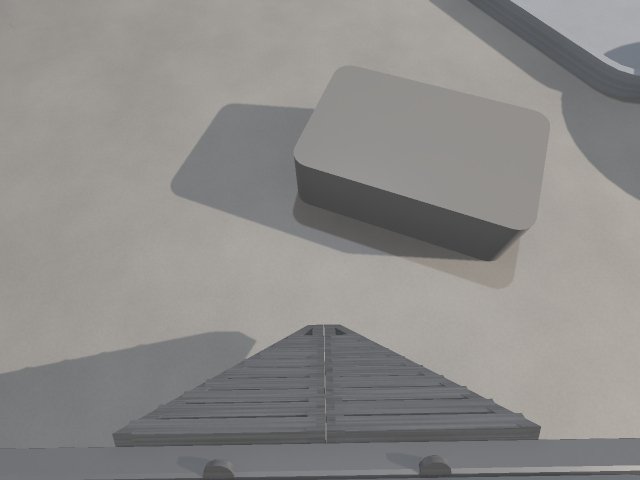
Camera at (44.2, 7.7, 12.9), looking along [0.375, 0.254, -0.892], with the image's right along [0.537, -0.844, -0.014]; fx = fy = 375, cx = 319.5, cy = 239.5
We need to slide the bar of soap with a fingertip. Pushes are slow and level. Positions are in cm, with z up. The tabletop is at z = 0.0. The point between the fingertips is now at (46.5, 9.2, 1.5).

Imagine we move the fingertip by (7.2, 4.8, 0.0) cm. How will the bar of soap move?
It slides, and turns clockwise by about 35° (seen from above).

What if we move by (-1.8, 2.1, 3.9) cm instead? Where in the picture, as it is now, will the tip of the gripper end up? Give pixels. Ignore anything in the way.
(192, 304)

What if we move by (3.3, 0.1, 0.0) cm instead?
(374, 246)

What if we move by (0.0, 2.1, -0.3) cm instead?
(268, 297)
